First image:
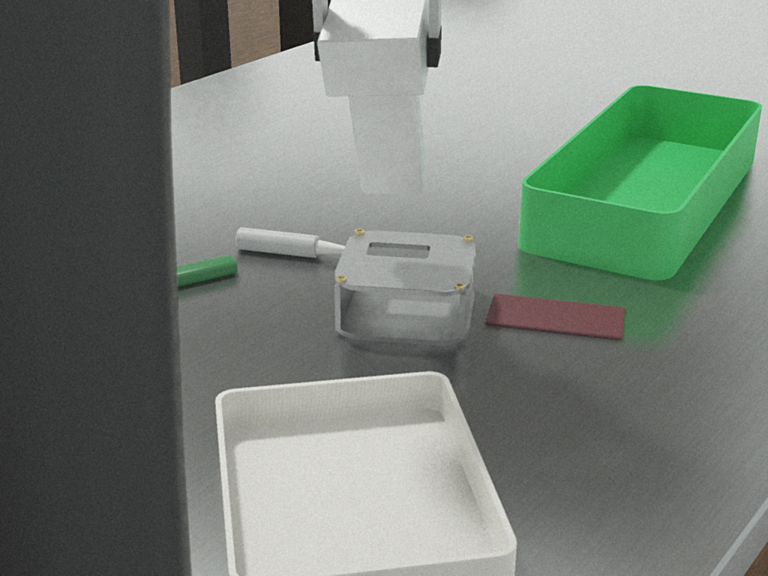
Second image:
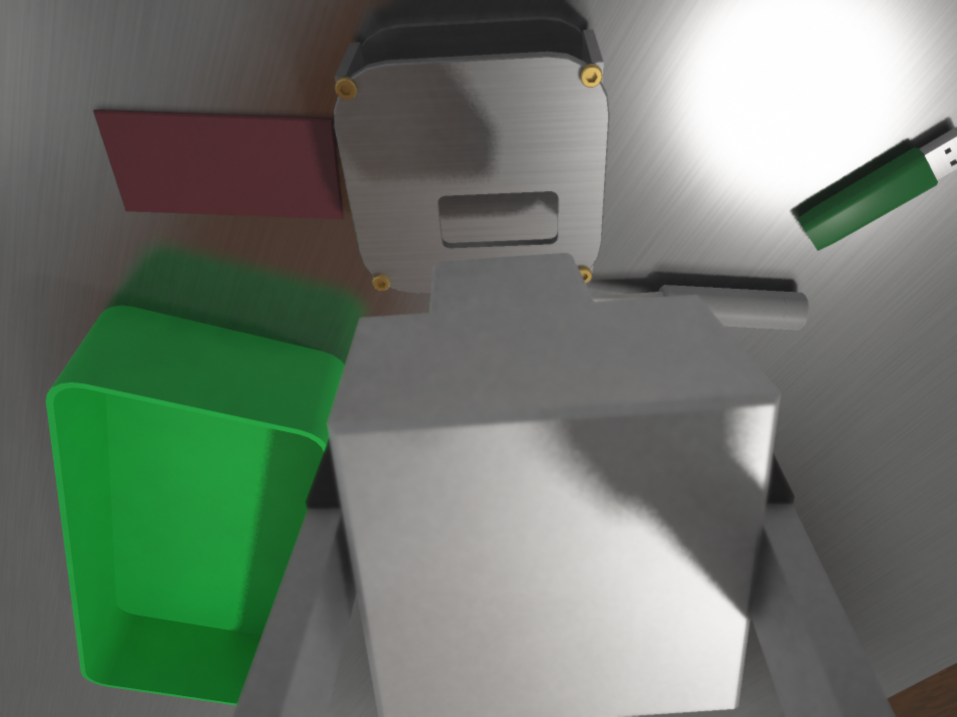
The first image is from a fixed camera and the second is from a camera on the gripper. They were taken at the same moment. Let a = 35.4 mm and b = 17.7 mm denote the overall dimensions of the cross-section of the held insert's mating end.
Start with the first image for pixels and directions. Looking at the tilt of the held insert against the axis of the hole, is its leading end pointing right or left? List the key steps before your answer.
Leading end at (394, 184)
50 mm back along its center line: (385, 108)
If it were straight, that would be at (395, 97)
The difference has a component of 9.4 px left
At about 1.88 px/mm, that's 9.4 / 1.88 = 5.0 mm
Its rear end leans asin(5.0 / 50) = 6° that way, so its leading end points right
So: Right
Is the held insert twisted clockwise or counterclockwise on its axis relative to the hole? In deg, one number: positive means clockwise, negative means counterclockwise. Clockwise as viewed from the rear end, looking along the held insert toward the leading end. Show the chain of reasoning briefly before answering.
Across its leading end, its midline runs from (363, 184) to (426, 183)
Matched to the hole, that would run from (363, 184) to (426, 183)
So it's rolled about 0°
So: 0
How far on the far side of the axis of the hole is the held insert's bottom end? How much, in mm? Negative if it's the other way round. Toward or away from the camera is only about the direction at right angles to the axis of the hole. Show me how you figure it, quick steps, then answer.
The first image: leading end at (394, 184), hole at (398, 250)
The second image: leading end at (504, 290), hole at (498, 220)
Let g be the gap along the axis, d the offset away from the first image's camera, and s the offset to the right in the first image
s ≈ -2.3 mm
In the first image it looks 36.7 mm out along the axis: 0.9 g + 0.43 d = 36.7
In the second image it looks 17.4 mm out along the axis: 0.51 g + 0.85 d + 0.15 s = 17.4
Solving: g = 43.2 mm, d = -5.0 mm
So: -5.0
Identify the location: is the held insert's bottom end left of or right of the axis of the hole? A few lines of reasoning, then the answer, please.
Leading end at (394, 184), hole at (398, 250)
Gap along the axis ≈ 42.8 mm
Pushed straight in, it lands at (394, 253)
Its miss has a component of 4.0 px left
Scale that way ≈ 1.74 px/mm
Offset = 4.0 / 1.74 = 2.3 mm
So: Left
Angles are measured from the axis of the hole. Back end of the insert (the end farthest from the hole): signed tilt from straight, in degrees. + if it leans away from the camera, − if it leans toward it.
-15°
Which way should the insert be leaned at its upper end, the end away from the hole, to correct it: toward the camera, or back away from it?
Back away from it
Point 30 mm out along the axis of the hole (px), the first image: (398, 202)
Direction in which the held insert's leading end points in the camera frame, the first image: [0.10, 0.74, 0.66]
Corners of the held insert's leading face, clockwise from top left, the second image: (431, 261), (574, 252), (574, 318), (437, 327)
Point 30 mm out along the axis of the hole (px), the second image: (498, 277)
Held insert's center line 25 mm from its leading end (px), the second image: (511, 329)
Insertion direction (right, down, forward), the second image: [0.02, -0.66, 0.75]
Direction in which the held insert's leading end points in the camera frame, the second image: [-0.03, -0.43, 0.90]
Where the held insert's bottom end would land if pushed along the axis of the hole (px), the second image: (503, 206)
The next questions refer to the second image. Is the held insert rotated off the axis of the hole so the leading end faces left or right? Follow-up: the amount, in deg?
3° left
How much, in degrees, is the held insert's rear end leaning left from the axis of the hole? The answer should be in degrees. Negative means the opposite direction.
-3
